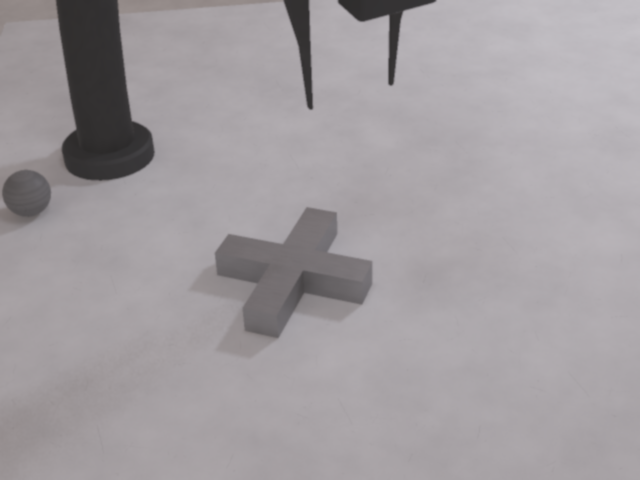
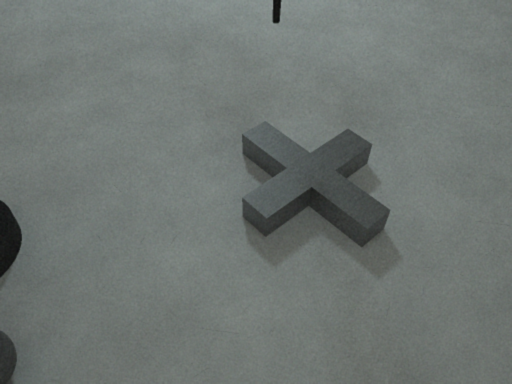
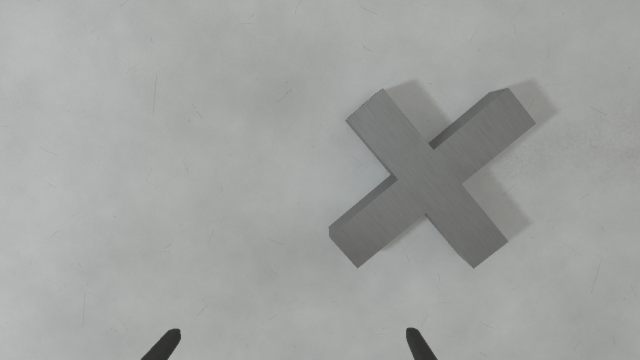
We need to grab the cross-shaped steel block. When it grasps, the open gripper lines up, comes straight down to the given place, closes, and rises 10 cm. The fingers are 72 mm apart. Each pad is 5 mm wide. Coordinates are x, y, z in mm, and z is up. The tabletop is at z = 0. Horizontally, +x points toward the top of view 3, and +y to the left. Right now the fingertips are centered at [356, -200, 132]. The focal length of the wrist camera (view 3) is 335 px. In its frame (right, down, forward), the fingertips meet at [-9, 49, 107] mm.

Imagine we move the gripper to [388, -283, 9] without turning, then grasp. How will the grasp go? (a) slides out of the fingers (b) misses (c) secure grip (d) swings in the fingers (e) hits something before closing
c

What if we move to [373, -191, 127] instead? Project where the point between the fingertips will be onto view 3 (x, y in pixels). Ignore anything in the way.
[268, 274]

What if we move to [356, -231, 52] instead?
[362, 247]
